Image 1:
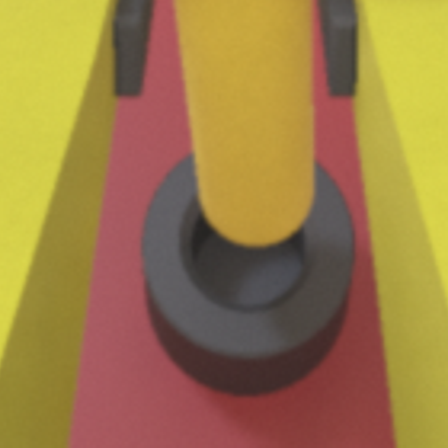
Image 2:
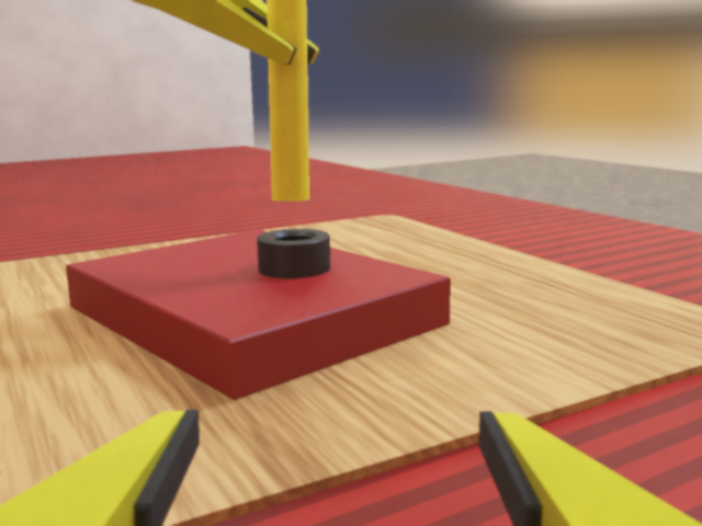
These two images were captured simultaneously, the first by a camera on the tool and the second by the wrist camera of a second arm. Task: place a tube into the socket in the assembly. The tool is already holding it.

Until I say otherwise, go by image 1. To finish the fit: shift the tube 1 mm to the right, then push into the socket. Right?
No. That move goes the wrong way. Swing the tube's upper end 3 degrees to the right, pivoting on its bottom. Move the tube 1 mm to the left. Then slide it straight in.
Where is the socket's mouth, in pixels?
[248, 237]
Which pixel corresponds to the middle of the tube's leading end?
[256, 186]
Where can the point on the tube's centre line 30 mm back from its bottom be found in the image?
[246, 43]
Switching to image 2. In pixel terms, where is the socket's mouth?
[293, 235]
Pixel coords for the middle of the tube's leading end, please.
[290, 198]
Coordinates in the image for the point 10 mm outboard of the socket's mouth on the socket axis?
[292, 208]
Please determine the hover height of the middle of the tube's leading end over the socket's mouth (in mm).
13 mm
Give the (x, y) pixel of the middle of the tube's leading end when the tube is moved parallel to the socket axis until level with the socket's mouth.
[292, 236]
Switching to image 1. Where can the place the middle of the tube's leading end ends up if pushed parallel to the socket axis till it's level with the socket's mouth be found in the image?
[255, 238]
